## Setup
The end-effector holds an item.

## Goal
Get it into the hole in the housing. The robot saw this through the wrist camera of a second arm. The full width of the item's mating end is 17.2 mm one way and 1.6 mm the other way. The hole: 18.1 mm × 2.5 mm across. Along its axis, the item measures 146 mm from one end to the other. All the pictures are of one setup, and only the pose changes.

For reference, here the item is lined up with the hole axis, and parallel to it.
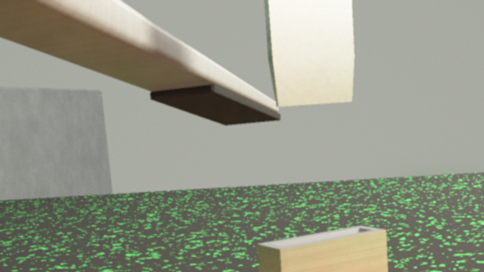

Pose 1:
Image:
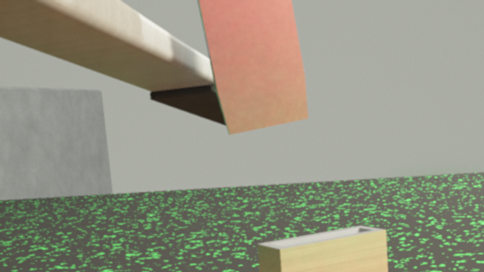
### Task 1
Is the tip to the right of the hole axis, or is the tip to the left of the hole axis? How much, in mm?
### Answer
8.7 mm left
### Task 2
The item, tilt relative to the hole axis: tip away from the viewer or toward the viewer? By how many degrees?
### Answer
2° away
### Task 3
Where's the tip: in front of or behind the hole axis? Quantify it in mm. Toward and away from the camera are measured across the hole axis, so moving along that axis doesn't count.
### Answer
9.1 mm behind
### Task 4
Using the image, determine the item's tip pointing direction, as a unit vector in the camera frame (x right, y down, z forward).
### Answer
[0.18, 0.96, 0.22]

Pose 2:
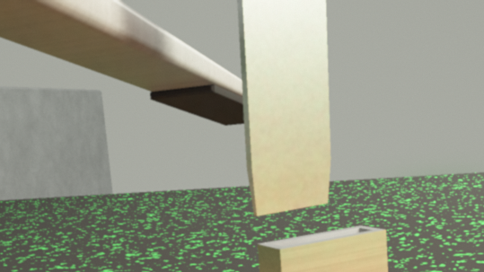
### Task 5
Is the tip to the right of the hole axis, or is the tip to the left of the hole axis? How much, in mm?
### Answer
5.2 mm left
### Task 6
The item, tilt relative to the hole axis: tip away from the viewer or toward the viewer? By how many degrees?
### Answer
2° away
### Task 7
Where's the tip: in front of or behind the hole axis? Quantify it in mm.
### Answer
4.9 mm in front
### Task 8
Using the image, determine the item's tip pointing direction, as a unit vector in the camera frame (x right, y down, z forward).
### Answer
[0.04, 0.97, 0.22]

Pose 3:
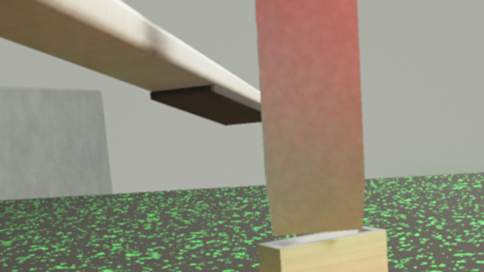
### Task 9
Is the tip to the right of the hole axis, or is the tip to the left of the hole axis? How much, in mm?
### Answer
0.9 mm left
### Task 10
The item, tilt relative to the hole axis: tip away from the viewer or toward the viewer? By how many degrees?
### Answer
2° toward
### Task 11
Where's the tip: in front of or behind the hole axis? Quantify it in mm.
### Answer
5.7 mm in front
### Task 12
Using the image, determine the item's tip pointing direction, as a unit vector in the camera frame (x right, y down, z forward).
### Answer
[0.06, 0.99, 0.15]

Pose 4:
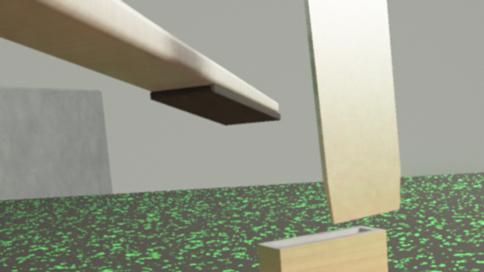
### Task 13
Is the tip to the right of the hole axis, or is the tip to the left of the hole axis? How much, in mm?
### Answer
8.3 mm right
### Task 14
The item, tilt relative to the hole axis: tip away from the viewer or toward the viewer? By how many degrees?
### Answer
1° away
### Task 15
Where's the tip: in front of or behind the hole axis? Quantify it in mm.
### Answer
6.0 mm behind
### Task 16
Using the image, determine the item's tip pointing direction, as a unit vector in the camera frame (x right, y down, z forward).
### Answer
[0.11, 0.97, 0.19]

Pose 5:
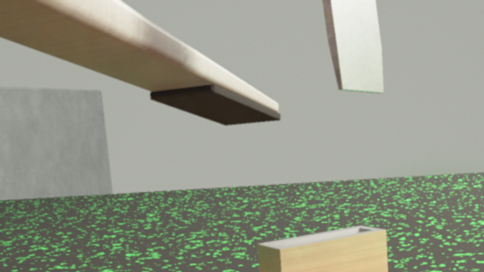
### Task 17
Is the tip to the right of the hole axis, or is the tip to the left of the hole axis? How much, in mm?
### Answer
8.3 mm right
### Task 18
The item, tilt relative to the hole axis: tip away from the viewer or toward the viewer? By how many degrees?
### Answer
6° toward
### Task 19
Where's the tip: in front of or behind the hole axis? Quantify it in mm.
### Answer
4.7 mm in front
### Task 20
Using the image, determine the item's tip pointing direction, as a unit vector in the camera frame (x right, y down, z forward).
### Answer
[0.14, 0.99, 0.07]

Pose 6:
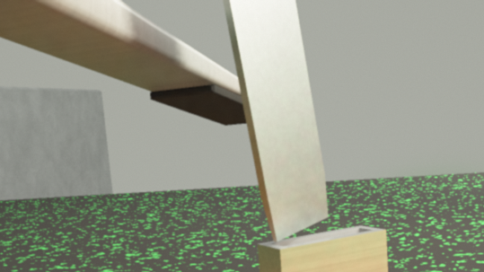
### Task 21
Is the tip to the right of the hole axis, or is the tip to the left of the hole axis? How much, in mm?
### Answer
3.7 mm left
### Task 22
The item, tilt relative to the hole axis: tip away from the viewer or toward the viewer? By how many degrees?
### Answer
4° away
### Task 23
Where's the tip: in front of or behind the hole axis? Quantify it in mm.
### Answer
0.7 mm behind
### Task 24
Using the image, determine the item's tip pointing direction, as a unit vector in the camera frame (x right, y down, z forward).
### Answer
[0.18, 0.95, 0.24]

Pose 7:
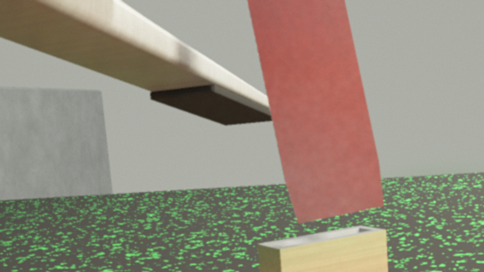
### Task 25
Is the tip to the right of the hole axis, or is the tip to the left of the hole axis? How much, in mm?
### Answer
3.5 mm right
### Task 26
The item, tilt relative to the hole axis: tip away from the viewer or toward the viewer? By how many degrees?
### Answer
11° toward
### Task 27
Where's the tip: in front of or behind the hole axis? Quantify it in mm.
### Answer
1.8 mm in front
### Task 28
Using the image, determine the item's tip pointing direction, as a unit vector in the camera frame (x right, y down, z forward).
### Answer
[0.21, 0.98, -0.02]
